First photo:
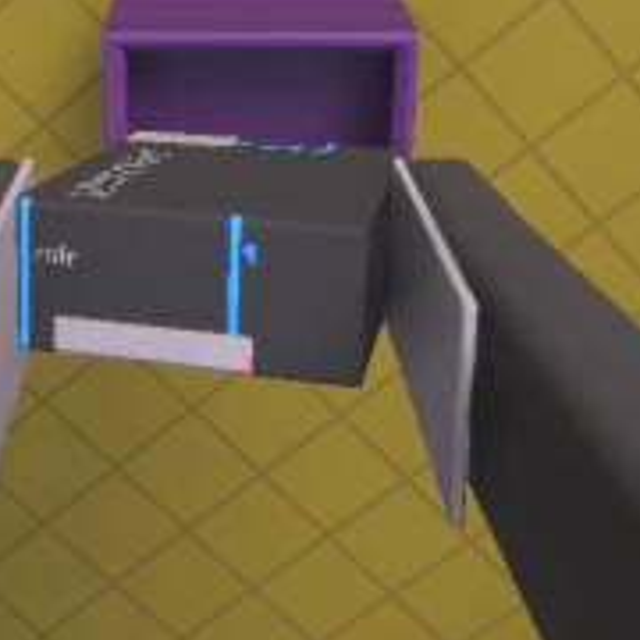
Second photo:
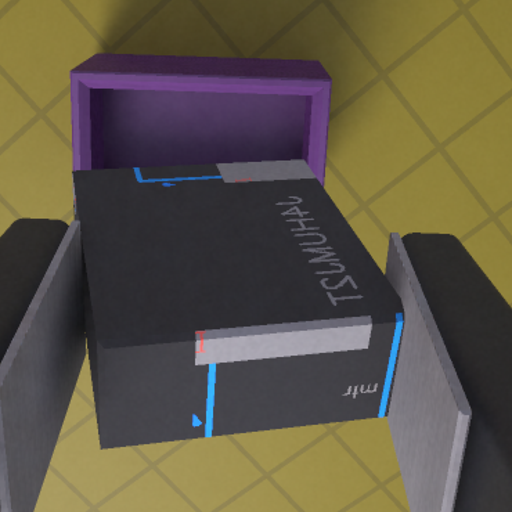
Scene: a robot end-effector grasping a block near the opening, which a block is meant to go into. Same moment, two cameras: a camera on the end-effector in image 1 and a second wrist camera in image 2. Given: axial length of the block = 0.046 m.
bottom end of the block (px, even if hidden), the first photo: (268, 198)
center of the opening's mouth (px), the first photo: (260, 123)
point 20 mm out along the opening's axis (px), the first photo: (264, 170)
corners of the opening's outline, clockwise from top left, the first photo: (124, 55), (398, 55), (390, 188), (127, 188)
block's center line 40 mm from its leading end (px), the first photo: (196, 275)
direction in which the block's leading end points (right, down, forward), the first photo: [0.24, -0.14, 0.96]
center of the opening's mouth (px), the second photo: (198, 152)
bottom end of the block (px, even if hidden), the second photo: (188, 208)
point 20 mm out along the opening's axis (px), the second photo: (193, 176)
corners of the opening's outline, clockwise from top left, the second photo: (87, 89), (313, 97), (305, 212), (90, 204)
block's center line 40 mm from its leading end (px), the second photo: (244, 353)
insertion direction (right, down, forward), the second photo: [0.03, -0.34, 0.94]
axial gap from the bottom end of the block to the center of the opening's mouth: 34.8 mm
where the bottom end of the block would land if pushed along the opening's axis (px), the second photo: (199, 161)
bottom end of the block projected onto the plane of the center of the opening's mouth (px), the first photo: (259, 112)

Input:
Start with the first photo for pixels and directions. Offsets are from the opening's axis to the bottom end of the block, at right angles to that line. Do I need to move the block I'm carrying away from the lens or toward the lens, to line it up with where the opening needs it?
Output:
I need to move it away from the lens.

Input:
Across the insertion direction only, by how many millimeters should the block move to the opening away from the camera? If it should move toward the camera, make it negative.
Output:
+2.0 mm

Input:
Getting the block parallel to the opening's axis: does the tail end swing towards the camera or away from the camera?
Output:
away

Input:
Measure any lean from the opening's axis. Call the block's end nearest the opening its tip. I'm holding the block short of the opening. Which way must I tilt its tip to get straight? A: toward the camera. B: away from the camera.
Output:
A

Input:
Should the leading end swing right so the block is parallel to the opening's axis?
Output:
no

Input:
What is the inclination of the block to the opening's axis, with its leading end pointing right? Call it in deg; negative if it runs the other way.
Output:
13

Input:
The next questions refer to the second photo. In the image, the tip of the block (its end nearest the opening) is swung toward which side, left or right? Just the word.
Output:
left

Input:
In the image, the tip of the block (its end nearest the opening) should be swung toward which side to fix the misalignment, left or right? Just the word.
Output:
right
